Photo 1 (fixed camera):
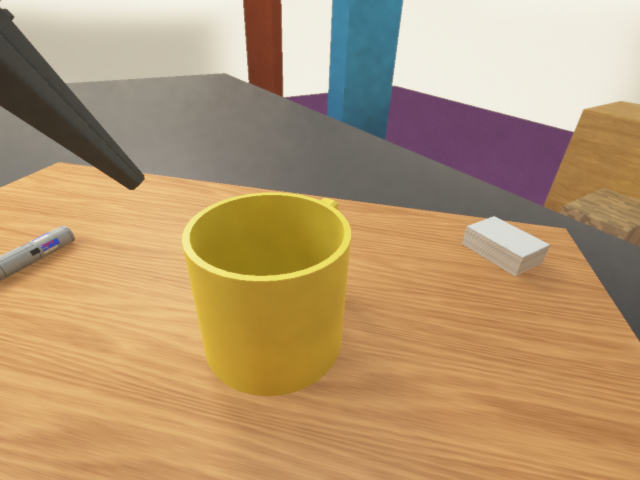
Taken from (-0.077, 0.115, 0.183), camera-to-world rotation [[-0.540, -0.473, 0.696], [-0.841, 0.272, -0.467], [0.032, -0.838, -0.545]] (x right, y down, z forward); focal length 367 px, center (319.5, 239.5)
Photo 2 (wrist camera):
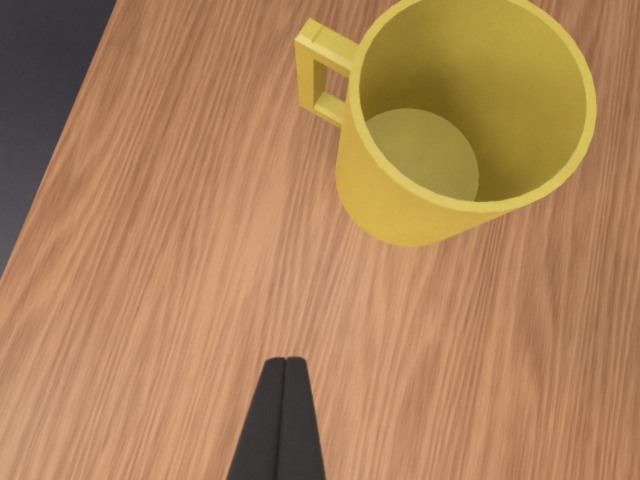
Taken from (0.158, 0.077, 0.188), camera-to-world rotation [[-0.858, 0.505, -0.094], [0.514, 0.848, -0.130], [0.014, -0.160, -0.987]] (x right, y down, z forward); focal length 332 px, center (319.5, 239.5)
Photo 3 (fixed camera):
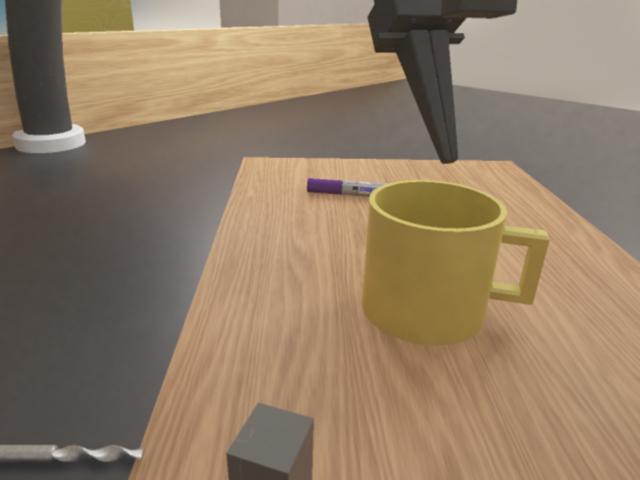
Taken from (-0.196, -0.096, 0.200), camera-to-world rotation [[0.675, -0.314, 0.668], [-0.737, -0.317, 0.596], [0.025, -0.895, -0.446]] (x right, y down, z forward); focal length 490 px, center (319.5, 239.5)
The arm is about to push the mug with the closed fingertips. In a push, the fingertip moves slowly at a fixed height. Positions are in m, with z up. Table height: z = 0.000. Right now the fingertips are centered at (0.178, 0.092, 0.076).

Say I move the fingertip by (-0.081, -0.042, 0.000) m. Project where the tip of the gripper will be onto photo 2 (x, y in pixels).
(422, 140)

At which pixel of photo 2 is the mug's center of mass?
(417, 144)

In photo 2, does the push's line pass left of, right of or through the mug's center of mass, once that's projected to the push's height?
Through it

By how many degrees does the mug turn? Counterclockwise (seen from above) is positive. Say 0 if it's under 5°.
0

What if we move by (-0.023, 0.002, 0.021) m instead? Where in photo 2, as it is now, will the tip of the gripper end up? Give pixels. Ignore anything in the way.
(358, 343)

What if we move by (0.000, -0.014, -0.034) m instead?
(276, 318)
